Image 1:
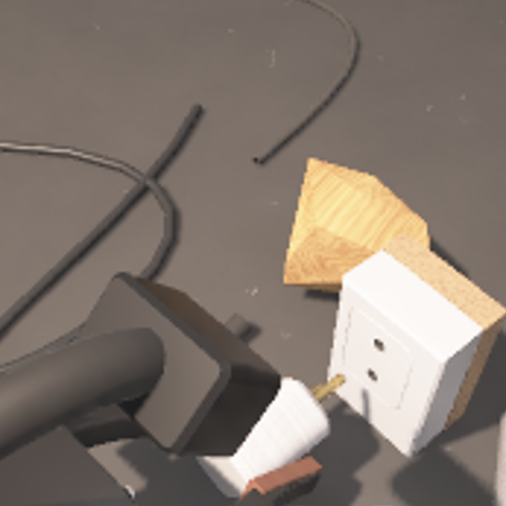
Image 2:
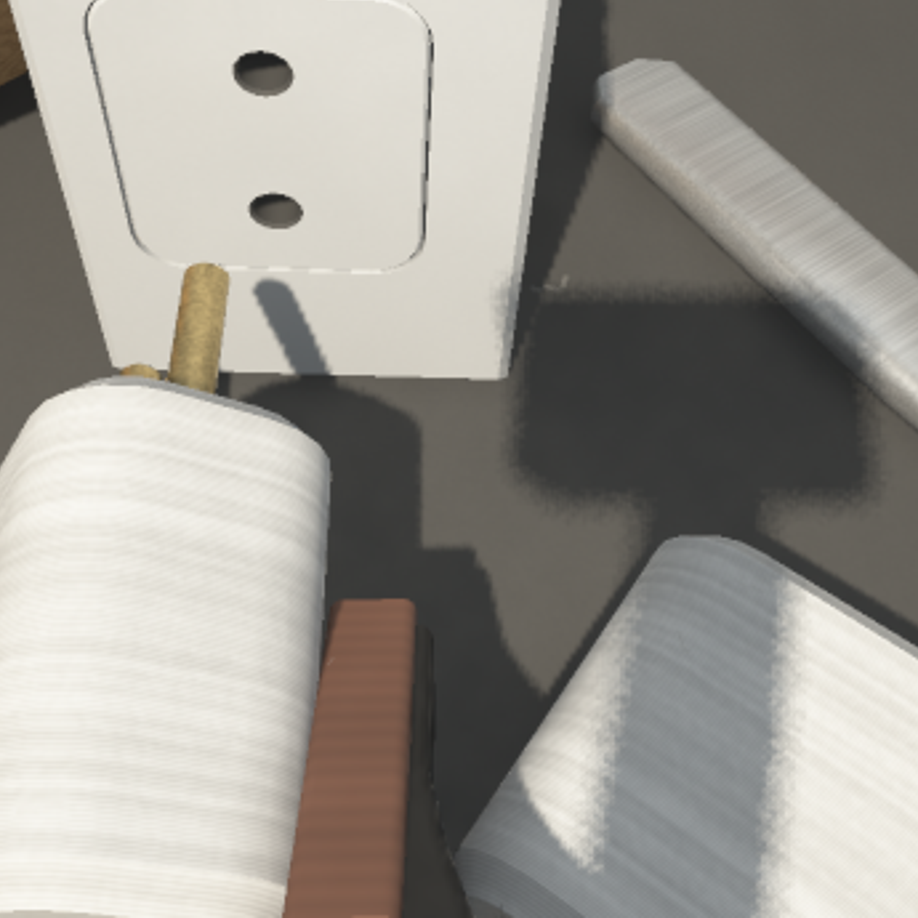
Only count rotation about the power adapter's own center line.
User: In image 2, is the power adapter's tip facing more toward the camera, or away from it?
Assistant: Away
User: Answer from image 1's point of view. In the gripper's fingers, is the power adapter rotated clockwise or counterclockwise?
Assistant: Clockwise
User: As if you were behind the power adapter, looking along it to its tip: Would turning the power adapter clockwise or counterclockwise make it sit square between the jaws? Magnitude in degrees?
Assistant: 30° counterclockwise
